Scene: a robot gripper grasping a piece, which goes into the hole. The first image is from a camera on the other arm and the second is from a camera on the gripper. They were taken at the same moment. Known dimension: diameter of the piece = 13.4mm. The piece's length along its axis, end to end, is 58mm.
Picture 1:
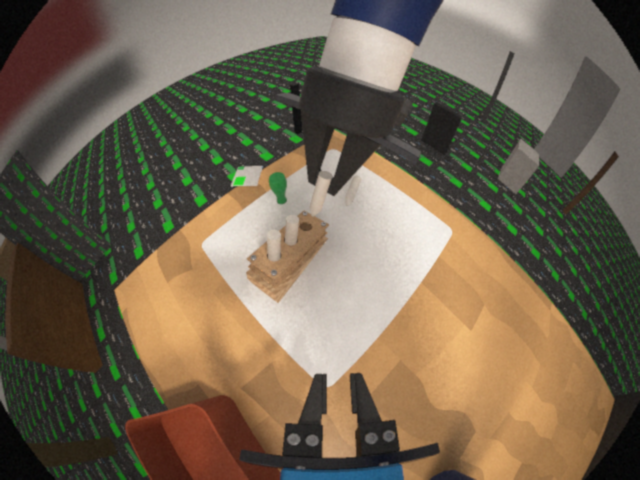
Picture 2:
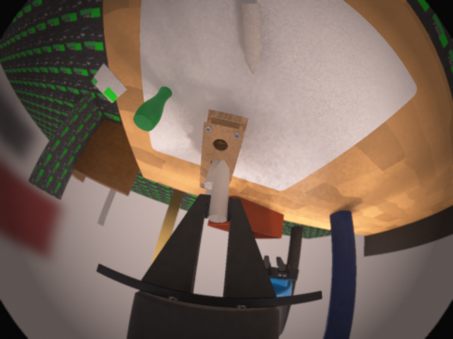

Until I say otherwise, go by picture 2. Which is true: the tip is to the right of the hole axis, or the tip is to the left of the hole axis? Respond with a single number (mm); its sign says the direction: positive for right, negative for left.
7.3

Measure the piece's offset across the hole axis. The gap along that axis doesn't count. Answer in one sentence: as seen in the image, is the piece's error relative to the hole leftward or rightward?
Its error is rightward.

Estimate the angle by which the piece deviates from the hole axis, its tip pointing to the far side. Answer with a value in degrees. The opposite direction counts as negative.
-1

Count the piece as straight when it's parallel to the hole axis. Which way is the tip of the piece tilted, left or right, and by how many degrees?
Left, 7 degrees

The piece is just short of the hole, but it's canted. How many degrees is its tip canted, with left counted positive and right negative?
+7°
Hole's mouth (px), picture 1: (305, 226)
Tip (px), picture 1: (313, 215)
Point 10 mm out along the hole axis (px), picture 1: (306, 220)
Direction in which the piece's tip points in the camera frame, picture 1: [-0.23, 0.59, 0.77]
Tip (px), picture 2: (223, 161)
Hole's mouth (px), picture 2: (220, 145)
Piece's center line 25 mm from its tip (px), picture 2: (221, 182)
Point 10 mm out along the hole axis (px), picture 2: (218, 151)
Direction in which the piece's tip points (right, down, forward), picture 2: [0.05, -0.73, 0.68]
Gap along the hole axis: 22.5 mm
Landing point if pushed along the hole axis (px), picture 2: (227, 147)
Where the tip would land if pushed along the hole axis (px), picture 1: (310, 229)

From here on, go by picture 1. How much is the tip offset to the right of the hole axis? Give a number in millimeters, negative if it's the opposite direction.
6.3

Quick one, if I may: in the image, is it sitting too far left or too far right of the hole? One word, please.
right

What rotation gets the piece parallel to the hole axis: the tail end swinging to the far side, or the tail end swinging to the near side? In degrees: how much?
5° to the far side

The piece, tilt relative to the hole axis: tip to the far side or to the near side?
Far side
